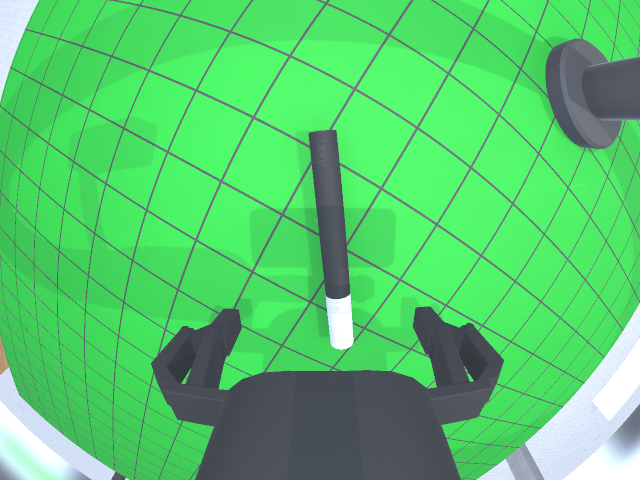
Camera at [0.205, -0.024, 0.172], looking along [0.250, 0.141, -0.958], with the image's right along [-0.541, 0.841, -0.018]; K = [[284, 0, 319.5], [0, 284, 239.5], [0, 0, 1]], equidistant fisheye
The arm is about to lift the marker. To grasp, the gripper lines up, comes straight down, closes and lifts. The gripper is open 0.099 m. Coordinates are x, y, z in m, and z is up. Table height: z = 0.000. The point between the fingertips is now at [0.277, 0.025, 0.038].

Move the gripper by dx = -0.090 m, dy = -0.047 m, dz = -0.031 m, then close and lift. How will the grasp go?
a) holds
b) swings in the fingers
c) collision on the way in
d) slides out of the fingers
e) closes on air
a

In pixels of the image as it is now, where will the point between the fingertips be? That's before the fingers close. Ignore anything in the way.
[343, 131]

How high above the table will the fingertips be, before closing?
0.007 m

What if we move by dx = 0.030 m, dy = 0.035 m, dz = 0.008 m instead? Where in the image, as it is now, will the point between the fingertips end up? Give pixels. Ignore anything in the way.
[348, 385]

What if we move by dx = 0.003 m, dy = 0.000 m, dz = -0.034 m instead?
[324, 296]

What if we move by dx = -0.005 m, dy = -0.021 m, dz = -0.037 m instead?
[304, 269]

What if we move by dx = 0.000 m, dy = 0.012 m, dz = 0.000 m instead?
[344, 329]

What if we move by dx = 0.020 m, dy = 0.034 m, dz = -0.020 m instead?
[353, 346]

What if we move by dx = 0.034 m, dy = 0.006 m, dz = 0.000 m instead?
[305, 362]
